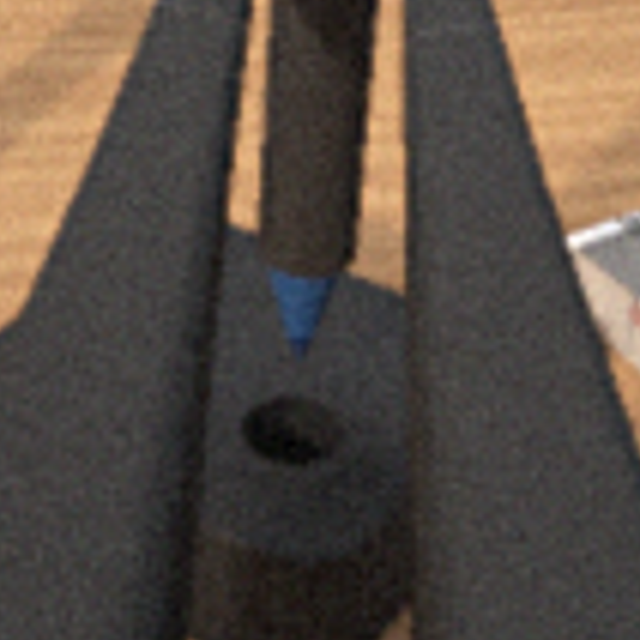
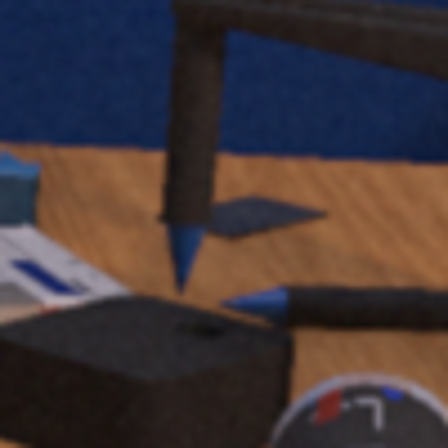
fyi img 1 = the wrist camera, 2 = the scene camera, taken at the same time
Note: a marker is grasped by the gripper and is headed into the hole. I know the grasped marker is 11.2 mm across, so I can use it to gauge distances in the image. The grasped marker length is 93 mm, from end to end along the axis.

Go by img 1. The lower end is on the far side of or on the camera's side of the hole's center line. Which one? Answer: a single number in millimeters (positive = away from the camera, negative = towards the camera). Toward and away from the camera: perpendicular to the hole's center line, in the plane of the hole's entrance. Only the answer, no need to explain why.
4.8
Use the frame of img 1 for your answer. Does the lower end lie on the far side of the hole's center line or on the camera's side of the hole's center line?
far side
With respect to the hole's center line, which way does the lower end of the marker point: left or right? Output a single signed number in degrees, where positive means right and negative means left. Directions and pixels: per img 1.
-1
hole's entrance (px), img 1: (292, 429)
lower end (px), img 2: (180, 294)
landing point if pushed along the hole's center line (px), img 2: (177, 327)
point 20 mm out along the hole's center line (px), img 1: (297, 299)
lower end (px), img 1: (299, 356)
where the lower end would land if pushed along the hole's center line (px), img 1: (297, 403)
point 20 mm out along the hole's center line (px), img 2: (206, 240)
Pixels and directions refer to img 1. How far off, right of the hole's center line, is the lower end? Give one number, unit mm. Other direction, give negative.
0.5
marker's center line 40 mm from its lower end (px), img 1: (319, 65)
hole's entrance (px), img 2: (199, 330)
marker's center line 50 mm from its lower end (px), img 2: (198, 64)
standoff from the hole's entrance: 7.5 mm
